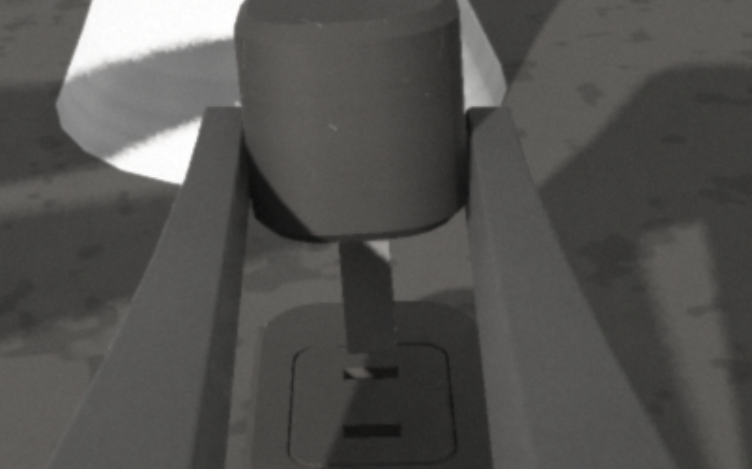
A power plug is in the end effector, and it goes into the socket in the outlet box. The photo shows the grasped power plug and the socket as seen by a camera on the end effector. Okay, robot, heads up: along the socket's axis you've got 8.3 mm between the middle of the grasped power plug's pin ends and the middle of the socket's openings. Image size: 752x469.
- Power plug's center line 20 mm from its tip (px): (360, 189)

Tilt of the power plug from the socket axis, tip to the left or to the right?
Right
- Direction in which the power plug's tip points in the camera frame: [0.08, 0.94, 0.34]

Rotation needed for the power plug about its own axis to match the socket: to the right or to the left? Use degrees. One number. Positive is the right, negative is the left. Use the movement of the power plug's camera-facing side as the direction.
0

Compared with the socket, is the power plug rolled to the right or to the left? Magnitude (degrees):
0°

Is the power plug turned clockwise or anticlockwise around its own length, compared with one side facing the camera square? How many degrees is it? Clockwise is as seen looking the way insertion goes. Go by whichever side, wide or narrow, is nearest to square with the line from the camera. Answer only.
2° clockwise

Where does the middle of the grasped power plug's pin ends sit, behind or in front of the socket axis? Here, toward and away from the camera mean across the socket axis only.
Behind

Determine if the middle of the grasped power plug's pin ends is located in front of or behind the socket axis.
Behind

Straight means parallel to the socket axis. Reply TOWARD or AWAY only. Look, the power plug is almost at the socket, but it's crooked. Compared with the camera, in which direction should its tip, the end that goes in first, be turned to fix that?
AWAY

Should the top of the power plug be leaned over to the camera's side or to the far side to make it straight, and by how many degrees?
To the camera's side, 7 degrees.
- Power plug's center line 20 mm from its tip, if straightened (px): (367, 196)
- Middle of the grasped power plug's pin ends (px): (371, 329)
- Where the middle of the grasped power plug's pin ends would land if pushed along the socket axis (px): (373, 380)
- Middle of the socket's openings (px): (371, 401)
